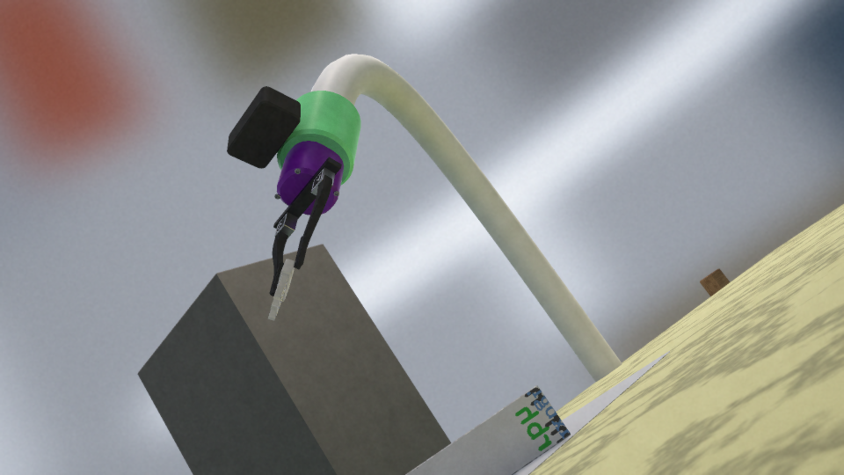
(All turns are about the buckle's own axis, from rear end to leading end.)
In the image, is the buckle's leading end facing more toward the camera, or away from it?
Toward
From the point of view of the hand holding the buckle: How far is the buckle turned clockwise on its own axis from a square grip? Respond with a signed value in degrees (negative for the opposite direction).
+19.1
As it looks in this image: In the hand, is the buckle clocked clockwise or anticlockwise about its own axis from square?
Anticlockwise
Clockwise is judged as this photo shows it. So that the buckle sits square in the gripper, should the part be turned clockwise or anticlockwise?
Clockwise
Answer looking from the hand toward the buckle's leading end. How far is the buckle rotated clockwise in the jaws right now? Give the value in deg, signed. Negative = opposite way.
+19.1
